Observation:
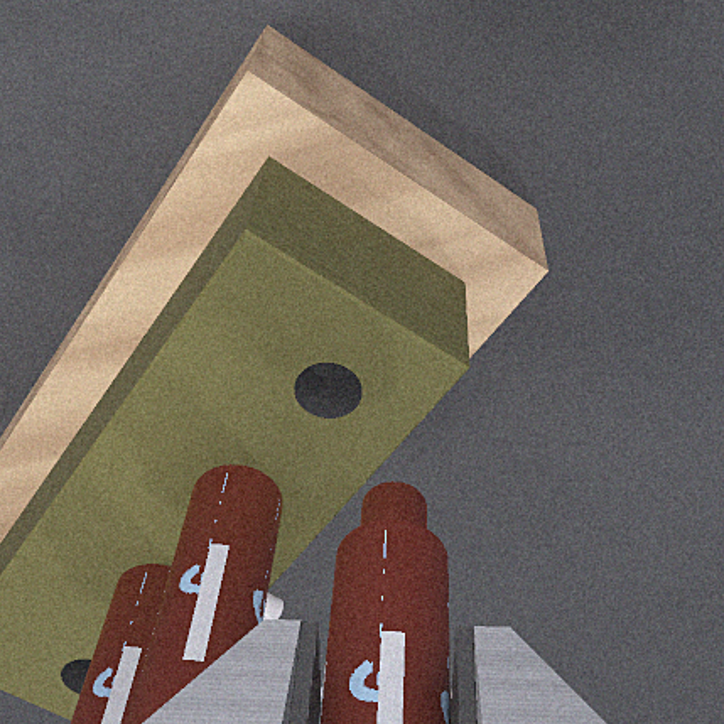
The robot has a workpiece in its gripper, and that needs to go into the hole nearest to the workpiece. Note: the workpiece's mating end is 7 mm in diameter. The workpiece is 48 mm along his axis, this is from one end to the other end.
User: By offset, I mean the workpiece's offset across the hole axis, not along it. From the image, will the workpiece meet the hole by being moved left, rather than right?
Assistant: Yes
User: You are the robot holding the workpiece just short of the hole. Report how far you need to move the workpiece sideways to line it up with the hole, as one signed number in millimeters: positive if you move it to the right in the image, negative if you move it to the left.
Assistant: -8.5 mm
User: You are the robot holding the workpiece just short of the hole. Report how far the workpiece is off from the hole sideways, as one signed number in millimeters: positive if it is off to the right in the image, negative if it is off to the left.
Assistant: +8.5 mm
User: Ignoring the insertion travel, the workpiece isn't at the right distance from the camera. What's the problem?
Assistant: It's too far from the camera.
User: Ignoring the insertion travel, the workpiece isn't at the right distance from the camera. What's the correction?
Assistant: Bring it closer to the camera.
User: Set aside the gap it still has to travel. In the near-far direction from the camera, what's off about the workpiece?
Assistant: It's too far from the camera.
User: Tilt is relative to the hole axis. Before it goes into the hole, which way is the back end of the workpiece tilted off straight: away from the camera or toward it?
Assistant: The back end is tilted 2° away from the camera.
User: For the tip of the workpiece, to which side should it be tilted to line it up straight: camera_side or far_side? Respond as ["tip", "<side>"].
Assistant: ["tip", "far_side"]
